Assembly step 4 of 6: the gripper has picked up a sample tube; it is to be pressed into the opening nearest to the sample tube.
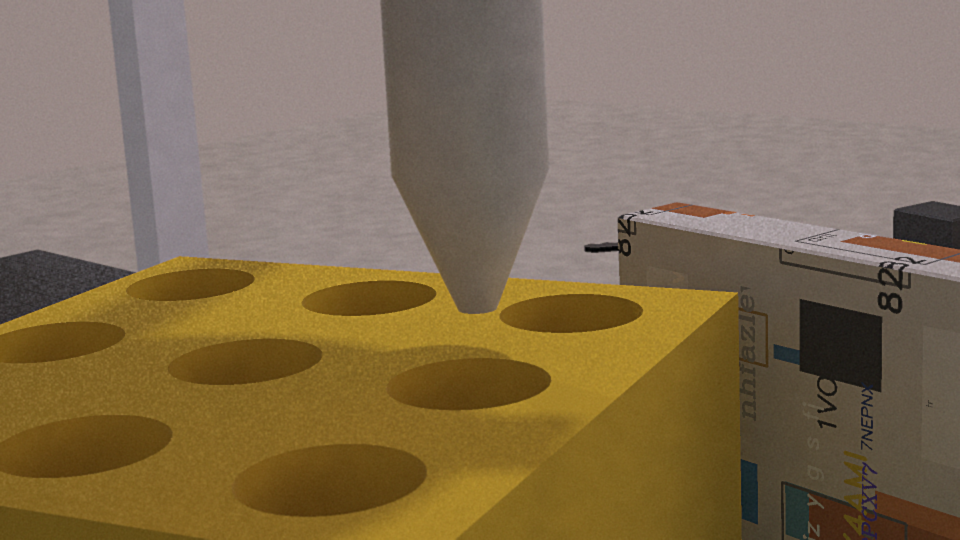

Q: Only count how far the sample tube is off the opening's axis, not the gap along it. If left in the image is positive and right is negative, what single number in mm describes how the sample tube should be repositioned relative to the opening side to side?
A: +2 mm

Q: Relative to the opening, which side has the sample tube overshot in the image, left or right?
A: Right

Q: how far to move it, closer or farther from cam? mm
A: closer, 13 mm

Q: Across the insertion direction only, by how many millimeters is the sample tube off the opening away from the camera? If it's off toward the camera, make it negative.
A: +13 mm
